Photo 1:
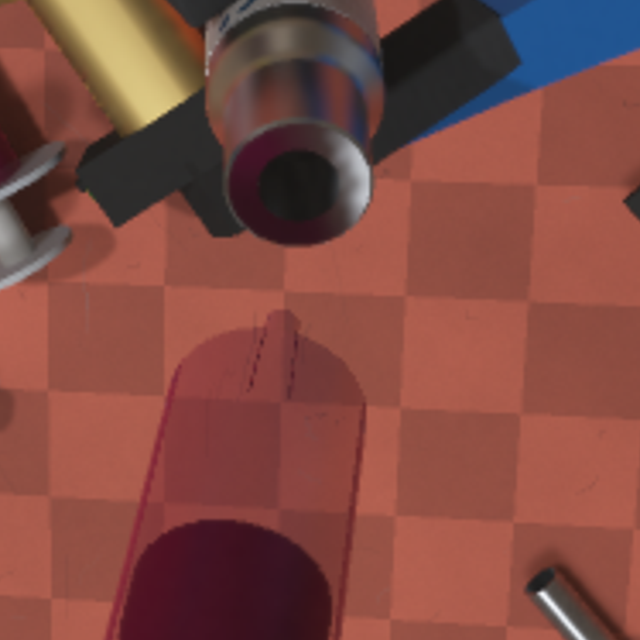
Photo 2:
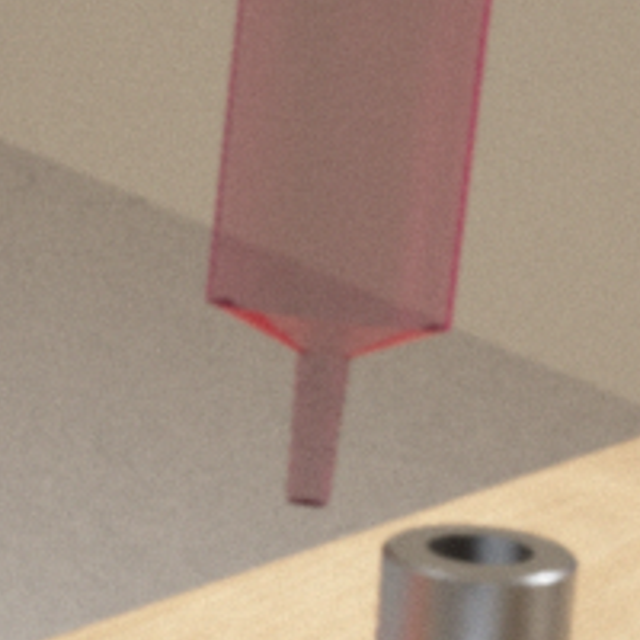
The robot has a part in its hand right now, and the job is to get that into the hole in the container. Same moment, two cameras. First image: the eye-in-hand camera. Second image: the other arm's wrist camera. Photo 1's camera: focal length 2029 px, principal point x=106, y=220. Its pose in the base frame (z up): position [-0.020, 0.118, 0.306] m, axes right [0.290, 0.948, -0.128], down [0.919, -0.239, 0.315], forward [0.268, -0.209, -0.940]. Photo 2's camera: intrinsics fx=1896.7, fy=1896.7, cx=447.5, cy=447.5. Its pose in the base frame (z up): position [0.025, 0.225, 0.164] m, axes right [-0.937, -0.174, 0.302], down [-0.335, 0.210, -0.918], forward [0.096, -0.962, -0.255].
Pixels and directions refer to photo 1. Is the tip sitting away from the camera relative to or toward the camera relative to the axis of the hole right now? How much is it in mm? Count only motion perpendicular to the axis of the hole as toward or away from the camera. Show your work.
Photo 1: tip at x=282, y=322, hole at x=298, y=186
Photo 2: tip at x=306, y=502, hole at x=480, y=549
Let g be the gap along the axis, d the offset away from photo 1's camera, and s the offset to the right in photo 1
s ≈ -2.0 mm
In photo 1 it looks 13.2 mm out along the axis: 0.51 g + 0.86 d + 0.01 s = 13.2
In photo 2 it looks 2.4 mm out along the axis: 0.96 g + 0.1 d - 0.26 s = 2.4
Solving: g = 0.4 mm, d = 15.1 mm
Answer: 15.1 mm away
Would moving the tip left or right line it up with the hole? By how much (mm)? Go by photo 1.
2.0 mm right
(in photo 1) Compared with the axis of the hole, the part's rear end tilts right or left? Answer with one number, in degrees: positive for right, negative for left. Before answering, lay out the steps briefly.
Tip at x=282, y=322
30 mm back along its center line: x=245, y=521
If it were straight, that would be at x=289, y=521
The difference has a component of 43.4 px left
At about 11.78 px/mm, that's 43.4 / 11.78 = 3.7 mm
Its rear end leans asin(3.7 / 30) = 7° that way, so its tip points right
Answer: -7
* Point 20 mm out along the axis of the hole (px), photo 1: x=304, y=304
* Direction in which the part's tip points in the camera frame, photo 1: [0.18, -0.52, 0.83]
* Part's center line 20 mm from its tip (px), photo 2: x=337, y=237
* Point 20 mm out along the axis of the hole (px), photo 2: x=503, y=270
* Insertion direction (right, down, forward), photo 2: [-0.08, 0.97, 0.23]
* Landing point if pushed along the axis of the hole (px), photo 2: x=306, y=507
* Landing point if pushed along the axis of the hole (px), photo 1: x=282, y=320
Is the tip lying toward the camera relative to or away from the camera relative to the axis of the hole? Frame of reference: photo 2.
Away
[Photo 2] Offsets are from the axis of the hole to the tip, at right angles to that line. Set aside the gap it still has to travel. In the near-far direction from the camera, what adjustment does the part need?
Move it nearer the camera.
